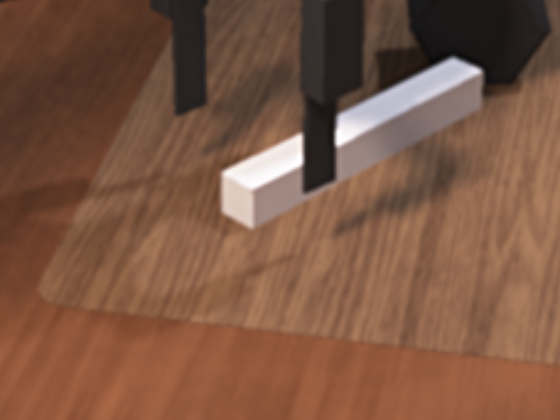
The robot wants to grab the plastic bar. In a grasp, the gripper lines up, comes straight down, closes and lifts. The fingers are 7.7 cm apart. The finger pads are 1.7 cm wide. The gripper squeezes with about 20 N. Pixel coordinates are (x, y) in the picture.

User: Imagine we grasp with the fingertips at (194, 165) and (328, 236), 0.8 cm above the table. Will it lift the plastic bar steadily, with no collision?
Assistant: Yes.
